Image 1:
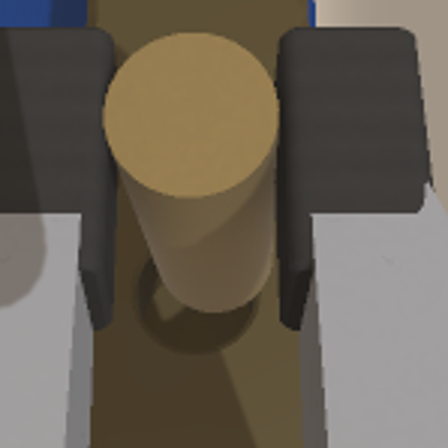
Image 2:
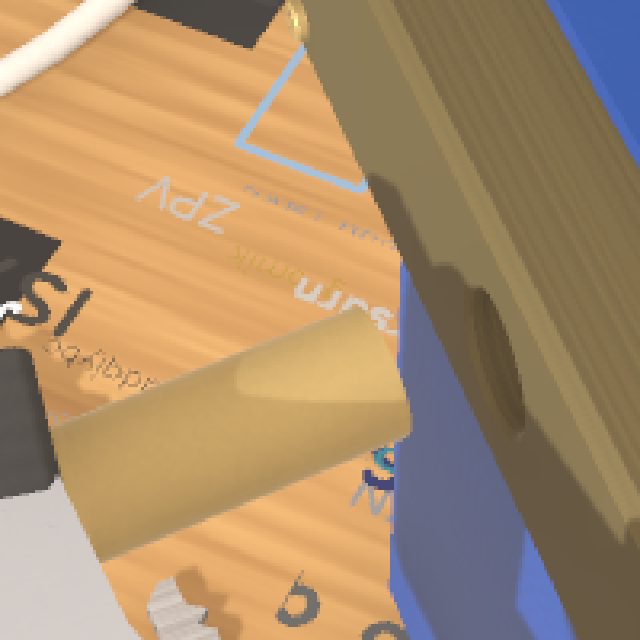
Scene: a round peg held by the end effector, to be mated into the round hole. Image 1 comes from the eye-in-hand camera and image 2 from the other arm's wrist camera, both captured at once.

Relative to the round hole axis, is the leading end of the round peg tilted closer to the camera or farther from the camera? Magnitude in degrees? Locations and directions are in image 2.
2 degrees farther
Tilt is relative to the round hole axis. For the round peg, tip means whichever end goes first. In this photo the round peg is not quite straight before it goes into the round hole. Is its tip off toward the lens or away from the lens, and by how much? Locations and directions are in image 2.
Away from the lens, 2°
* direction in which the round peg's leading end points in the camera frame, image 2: [0.90, -0.34, 0.28]
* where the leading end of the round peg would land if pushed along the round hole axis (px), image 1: (215,284)
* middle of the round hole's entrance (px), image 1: (195,290)
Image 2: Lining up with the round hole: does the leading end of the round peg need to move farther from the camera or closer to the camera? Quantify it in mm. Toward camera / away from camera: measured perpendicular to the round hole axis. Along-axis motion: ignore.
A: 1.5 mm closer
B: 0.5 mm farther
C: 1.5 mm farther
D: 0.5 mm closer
C
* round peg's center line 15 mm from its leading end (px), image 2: (223,435)
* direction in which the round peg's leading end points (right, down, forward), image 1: [0.05, 0.36, 0.93]
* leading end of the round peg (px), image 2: (380,371)
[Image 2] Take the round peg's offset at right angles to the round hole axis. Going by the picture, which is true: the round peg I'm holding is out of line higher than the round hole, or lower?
higher
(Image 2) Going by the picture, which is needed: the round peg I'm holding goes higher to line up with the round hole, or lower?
lower
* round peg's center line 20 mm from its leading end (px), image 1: (206,204)
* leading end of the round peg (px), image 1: (214,254)
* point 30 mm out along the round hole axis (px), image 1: (188,191)
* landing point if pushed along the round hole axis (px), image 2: (491,340)
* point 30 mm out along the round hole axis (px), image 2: (171,453)
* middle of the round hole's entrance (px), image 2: (493,360)
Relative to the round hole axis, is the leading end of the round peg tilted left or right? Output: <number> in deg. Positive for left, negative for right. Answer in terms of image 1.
-2
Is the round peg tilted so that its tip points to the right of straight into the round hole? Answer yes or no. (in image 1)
yes
